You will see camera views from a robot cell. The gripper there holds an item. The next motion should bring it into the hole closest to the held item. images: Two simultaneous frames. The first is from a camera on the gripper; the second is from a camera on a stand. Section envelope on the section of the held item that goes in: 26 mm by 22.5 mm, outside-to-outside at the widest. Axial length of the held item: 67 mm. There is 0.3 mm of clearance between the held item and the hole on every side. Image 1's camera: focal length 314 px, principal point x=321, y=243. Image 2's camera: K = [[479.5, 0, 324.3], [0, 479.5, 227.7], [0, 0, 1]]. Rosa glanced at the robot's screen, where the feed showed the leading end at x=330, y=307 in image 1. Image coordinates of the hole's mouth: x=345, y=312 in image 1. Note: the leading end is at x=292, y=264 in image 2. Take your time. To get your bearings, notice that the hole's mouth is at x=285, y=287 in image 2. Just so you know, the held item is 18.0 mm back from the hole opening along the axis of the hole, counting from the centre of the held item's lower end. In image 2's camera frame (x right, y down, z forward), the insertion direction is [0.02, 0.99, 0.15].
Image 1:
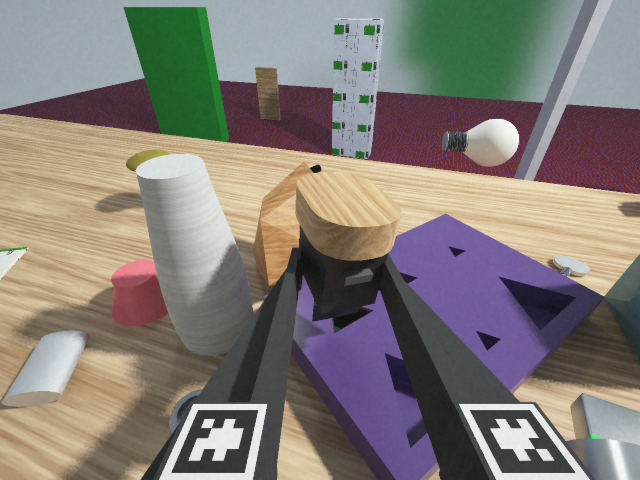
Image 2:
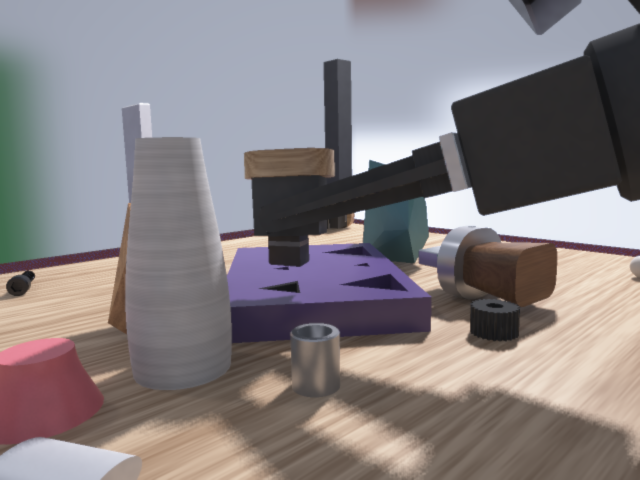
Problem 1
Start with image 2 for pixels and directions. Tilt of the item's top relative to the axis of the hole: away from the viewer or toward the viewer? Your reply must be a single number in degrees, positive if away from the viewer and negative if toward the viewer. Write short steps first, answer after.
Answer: If it were straight, the item would be seen about 77° from end-on
It's seen about 83° from end-on
Its top leans 83 - 77 = 6° away from the viewer, so its leading end points toward the viewer
=> 6
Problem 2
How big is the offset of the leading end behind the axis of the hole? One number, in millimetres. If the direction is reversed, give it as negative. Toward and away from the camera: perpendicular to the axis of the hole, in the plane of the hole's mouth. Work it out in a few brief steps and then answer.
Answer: Image 2: leading end at x=292, y=264, hole at x=285, y=287
Image 1: leading end at x=330, y=307, hole at x=345, y=312
Let g be the gap along the axis, d the offset away from image 2's camera, and s the offset to the right in image 2
s ≈ 5.2 mm
In image 2 it looks 13.4 mm out along the axis: 0.96 g + 0.26 d = 13.4
In image 1 it looks -8.2 mm across the axis (right is positive): 0.77 d + 0.64 s = -8.2
Solving: g = 18.0 mm, d = -15.0 mm
=> -15.0
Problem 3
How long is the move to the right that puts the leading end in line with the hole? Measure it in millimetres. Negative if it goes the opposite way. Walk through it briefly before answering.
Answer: Leading end at x=292, y=264, hole at x=285, y=287
Gap along the axis ≈ 18.0 mm
Pushed straight in, it lands at x=293, y=293
Its miss has a component of 8.3 px to the right
Scale that way ≈ 1.61 px/mm
Offset = 8.3 / 1.61 = 5.2 mm
=> -5.2
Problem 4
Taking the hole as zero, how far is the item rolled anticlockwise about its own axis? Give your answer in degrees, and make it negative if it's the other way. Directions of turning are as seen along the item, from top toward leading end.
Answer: -16
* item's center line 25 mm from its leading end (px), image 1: x=335, y=271
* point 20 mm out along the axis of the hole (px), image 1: x=347, y=288
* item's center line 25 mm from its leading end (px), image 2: x=291, y=222
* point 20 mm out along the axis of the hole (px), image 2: x=284, y=256
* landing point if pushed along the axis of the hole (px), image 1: x=330, y=328
